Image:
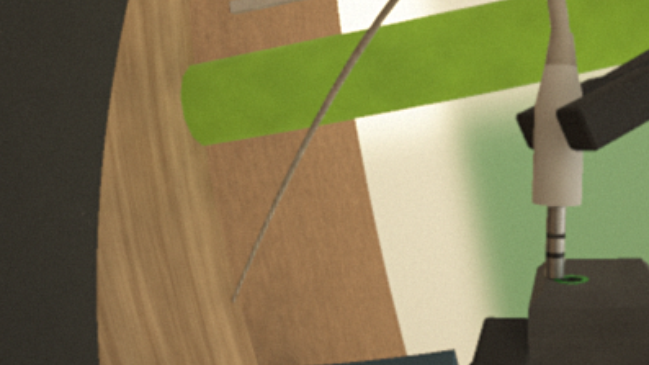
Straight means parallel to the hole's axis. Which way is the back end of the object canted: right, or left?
It's canted right.

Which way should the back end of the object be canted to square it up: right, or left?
It should be canted left.

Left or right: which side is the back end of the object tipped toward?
Right

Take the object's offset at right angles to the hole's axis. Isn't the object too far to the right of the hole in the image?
No

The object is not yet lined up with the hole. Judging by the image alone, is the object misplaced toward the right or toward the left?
Toward the left
